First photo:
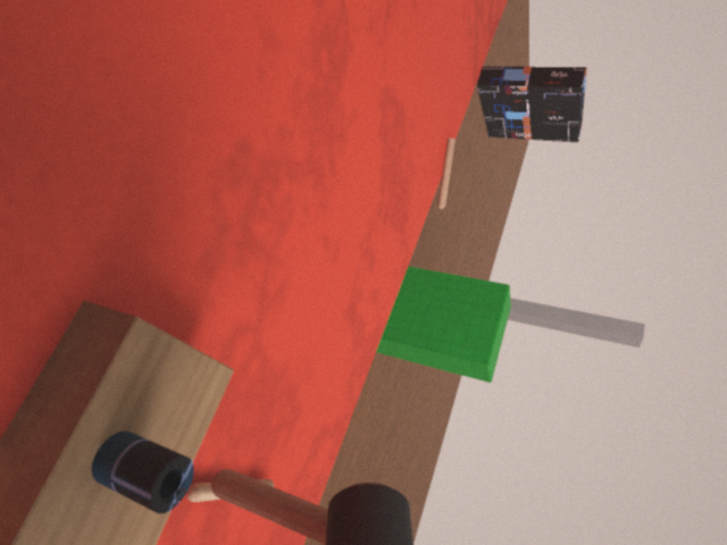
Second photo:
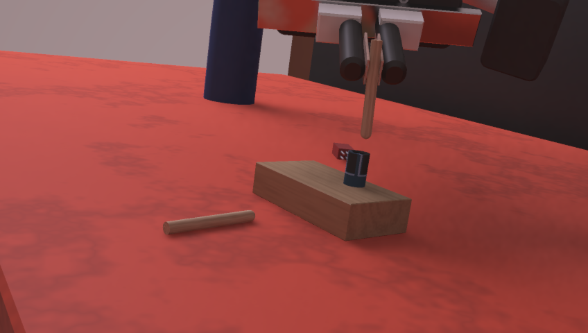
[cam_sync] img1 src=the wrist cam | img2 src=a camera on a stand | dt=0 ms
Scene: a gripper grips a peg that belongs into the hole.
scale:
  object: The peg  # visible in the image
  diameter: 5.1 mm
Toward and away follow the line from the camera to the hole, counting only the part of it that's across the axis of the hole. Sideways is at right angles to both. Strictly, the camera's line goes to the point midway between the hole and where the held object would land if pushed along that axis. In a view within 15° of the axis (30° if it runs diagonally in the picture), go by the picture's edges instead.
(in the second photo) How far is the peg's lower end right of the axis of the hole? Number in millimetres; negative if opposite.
+1.9

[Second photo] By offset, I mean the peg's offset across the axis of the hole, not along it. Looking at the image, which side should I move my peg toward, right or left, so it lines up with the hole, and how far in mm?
Left, 1.9 mm

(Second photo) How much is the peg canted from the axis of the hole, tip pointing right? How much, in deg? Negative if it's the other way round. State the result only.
+2

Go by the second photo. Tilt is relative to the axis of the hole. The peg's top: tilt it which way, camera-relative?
Away from the camera.

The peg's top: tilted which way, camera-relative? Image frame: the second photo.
Toward the camera.

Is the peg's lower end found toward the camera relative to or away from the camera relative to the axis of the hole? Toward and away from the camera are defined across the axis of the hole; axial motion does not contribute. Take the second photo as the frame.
toward

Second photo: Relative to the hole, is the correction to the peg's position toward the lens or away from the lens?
Away from the lens

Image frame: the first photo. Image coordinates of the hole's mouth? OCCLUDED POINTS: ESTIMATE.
(173, 484)

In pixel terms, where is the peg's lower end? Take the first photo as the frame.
(214, 479)

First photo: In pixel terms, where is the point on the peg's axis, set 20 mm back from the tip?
(308, 519)

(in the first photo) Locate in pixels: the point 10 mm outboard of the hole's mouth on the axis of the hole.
(214, 504)

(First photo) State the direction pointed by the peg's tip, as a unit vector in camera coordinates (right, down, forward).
[-0.92, -0.19, 0.35]

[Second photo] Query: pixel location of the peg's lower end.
(365, 138)

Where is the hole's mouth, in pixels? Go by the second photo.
(359, 152)

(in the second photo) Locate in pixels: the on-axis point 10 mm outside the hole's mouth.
(362, 131)

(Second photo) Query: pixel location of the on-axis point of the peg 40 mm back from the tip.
(375, 51)

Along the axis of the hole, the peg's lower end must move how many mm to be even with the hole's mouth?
7.4 mm

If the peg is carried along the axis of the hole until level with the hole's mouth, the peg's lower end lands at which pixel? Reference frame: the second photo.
(362, 154)

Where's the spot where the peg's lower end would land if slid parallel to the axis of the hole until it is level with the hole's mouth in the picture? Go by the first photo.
(184, 465)
